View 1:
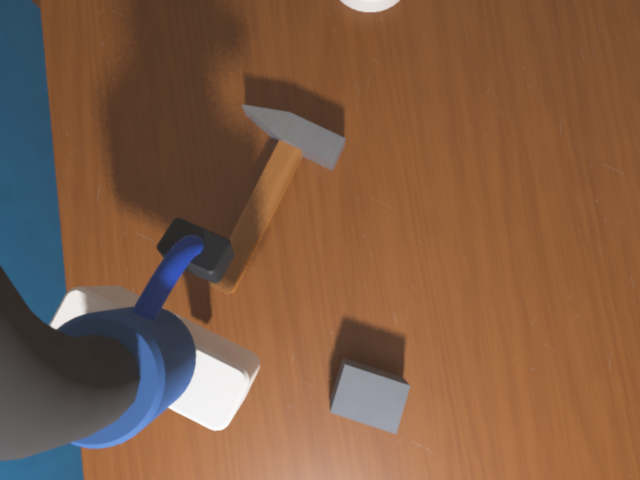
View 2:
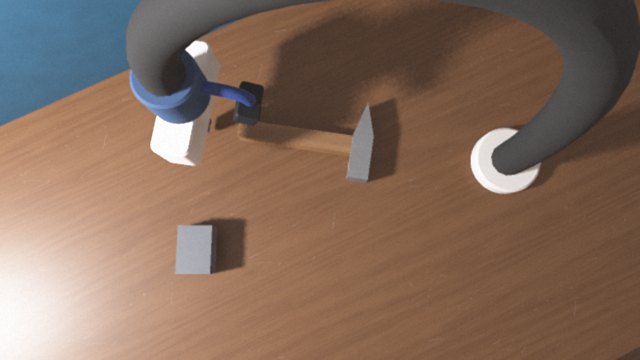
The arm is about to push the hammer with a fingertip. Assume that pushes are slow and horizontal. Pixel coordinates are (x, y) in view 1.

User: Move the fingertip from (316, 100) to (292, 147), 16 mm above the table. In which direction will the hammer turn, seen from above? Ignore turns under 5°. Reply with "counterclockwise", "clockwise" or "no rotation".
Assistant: no rotation
